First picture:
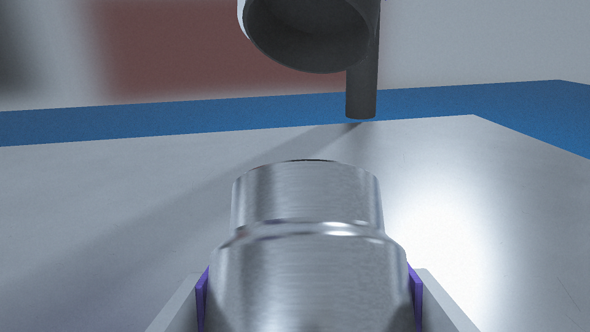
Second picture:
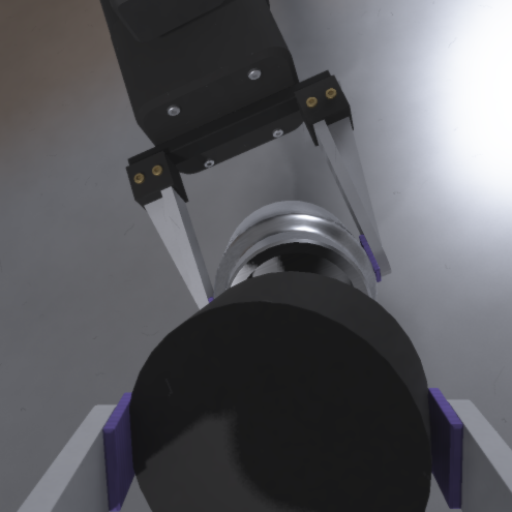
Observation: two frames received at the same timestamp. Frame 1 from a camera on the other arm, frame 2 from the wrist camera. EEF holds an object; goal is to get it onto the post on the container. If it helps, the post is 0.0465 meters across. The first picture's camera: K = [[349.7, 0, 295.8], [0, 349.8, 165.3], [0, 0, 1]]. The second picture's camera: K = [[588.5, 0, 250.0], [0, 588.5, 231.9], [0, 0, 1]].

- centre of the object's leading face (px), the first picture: (307, 35)
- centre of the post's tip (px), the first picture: (305, 188)
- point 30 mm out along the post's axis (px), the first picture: (303, 109)
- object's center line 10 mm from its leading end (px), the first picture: (312, 14)
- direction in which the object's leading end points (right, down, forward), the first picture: [-0.20, 0.93, -0.30]
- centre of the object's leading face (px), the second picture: (297, 395)
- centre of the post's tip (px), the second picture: (297, 313)
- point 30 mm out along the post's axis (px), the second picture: (302, 347)
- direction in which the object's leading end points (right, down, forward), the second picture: [0.27, -0.14, 0.95]
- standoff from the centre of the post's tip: 61.9 mm
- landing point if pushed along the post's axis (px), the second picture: (288, 309)
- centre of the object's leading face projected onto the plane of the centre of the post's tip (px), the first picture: (311, 185)

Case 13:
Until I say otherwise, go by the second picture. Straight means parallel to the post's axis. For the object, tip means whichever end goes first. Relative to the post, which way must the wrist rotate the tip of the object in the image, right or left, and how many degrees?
Left, 14 degrees

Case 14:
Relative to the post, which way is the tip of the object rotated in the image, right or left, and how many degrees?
Right, 14 degrees

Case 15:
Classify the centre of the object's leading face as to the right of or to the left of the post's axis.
left

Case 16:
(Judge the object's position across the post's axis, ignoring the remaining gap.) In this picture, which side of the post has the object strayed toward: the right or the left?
It has strayed toward the left.

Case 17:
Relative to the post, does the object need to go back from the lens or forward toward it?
Back from the lens, 1.7 mm.

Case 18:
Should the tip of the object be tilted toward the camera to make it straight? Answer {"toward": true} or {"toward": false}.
{"toward": true}

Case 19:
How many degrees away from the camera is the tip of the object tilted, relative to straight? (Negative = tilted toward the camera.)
2°
